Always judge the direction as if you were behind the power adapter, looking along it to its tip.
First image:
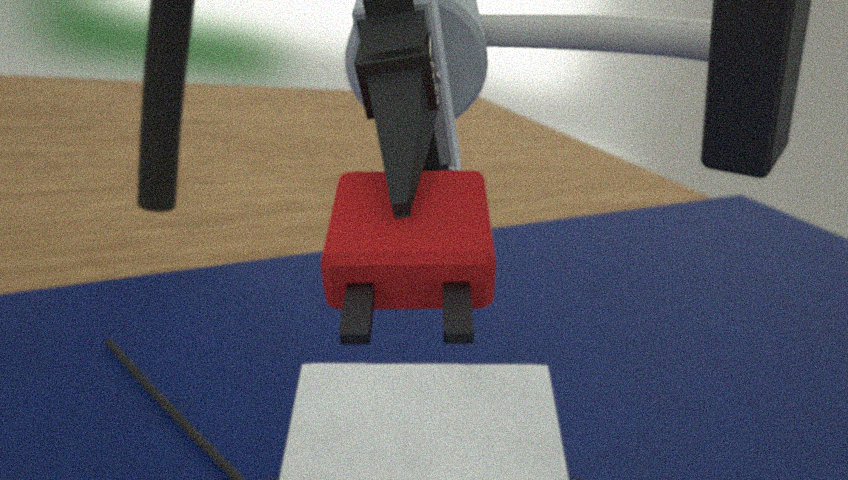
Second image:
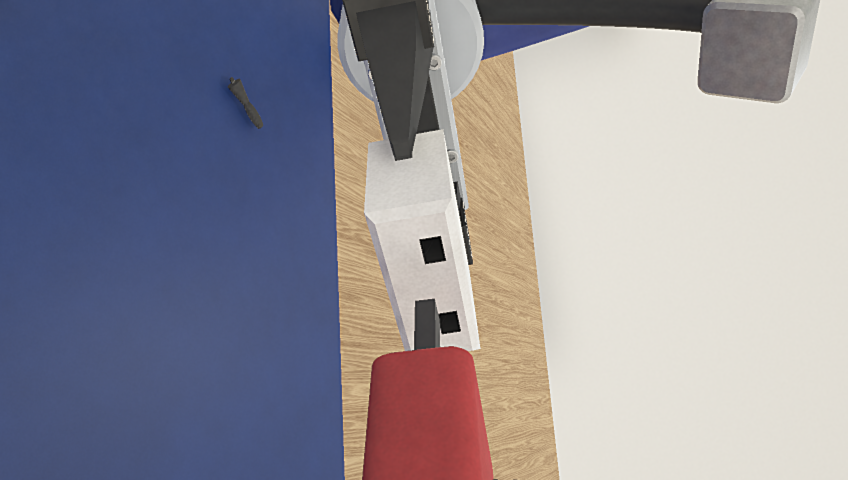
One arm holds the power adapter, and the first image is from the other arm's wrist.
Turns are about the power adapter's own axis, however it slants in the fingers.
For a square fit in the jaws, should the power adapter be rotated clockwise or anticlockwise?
clockwise
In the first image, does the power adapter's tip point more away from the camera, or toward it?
toward
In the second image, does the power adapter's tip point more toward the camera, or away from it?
away
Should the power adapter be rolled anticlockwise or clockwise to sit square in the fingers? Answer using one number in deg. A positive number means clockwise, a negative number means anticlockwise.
8
